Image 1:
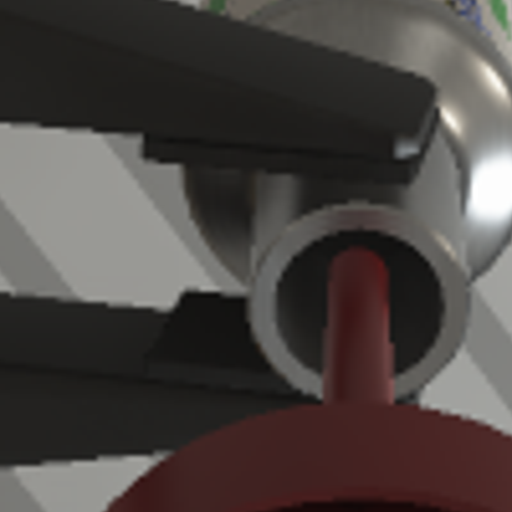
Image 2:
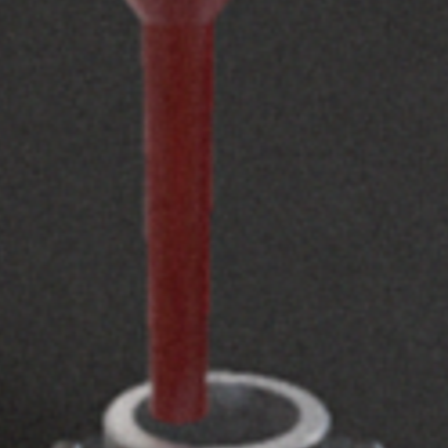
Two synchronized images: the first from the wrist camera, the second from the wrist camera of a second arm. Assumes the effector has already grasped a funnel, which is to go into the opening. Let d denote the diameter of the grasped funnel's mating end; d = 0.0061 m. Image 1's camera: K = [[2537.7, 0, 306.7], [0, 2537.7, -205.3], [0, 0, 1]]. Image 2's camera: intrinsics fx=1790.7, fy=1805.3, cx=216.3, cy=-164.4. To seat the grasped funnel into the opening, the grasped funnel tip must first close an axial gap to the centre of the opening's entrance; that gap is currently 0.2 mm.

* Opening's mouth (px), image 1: [359, 307]
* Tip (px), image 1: [357, 273]
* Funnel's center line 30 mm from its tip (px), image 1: [358, 453]
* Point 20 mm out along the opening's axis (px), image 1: [360, 424]
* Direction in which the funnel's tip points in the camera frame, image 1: [0.02, -0.27, 0.96]
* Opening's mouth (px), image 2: [216, 413]
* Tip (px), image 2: [178, 412]
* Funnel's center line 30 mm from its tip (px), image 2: [178, 69]
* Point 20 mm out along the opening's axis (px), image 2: [216, 186]
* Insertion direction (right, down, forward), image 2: [0.00, 1.00, 0.07]
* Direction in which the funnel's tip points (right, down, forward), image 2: [0.00, 1.00, 0.07]
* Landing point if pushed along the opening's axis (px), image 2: [178, 414]
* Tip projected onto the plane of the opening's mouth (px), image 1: [357, 272]
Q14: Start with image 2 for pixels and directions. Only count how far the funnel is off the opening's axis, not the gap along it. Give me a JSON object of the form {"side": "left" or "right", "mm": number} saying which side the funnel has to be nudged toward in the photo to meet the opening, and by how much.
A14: {"side": "right", "mm": 3}
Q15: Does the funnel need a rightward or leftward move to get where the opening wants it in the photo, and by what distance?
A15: Rightward, 3 mm
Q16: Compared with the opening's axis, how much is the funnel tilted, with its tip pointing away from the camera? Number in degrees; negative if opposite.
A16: 0
